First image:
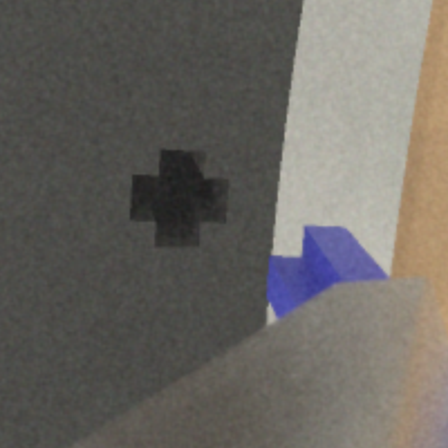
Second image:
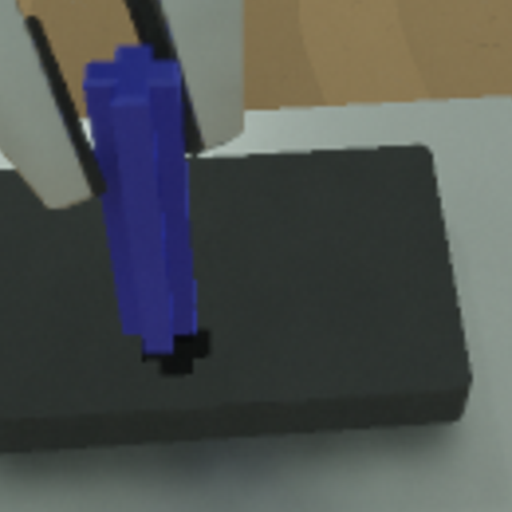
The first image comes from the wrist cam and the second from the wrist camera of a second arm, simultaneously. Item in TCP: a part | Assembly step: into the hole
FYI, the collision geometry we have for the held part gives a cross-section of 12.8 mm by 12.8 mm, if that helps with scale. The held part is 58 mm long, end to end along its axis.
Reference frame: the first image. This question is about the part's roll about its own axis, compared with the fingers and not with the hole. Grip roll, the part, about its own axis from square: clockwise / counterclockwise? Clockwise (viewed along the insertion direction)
clockwise

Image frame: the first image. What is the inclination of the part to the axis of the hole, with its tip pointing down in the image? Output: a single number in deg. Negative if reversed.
5
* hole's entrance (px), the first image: (179, 199)
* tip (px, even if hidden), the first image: (319, 275)
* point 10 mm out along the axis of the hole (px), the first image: (191, 224)
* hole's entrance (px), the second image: (176, 345)
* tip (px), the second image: (160, 325)
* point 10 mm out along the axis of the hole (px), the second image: (170, 320)
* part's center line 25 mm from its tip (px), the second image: (149, 232)
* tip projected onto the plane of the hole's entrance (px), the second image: (179, 396)
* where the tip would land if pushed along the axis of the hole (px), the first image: (259, 197)
